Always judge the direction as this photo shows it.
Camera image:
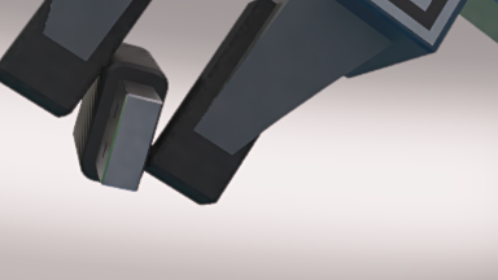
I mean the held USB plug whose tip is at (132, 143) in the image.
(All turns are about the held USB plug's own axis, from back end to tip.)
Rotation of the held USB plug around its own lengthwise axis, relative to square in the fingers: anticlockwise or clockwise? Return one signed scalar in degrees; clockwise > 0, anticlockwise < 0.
-20

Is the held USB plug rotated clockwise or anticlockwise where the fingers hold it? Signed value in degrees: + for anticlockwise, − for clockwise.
+20

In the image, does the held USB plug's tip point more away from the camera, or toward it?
Toward
